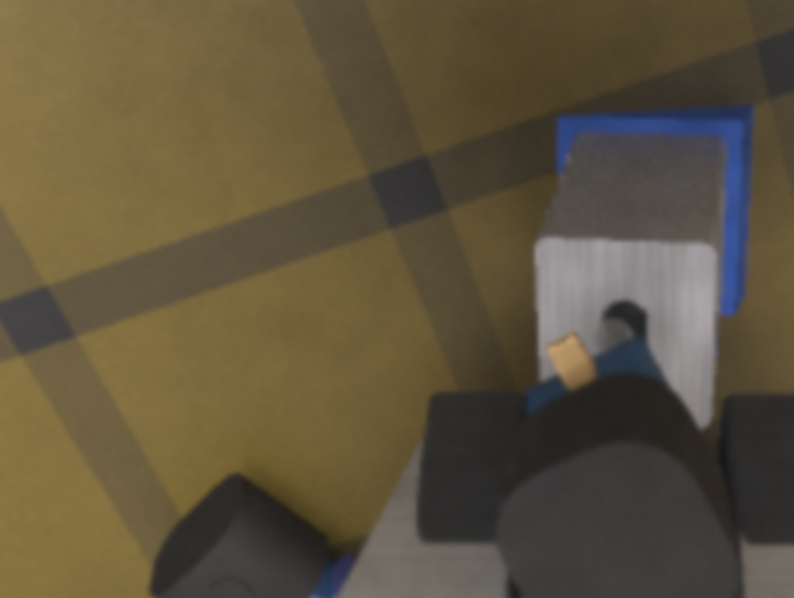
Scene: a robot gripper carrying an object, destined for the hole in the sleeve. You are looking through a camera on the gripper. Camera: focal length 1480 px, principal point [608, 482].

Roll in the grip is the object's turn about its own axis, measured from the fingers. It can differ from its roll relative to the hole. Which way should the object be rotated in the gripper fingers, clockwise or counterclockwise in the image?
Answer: Clockwise
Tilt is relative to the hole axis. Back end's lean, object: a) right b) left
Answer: a
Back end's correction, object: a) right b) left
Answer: b
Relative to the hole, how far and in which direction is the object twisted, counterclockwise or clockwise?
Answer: It's twisted 28° counterclockwise.
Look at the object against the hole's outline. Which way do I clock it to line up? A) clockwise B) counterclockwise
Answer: A
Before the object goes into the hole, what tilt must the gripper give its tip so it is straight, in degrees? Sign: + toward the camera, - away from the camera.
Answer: +9°
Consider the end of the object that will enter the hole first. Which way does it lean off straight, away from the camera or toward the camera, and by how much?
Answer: Away from the camera, 9°
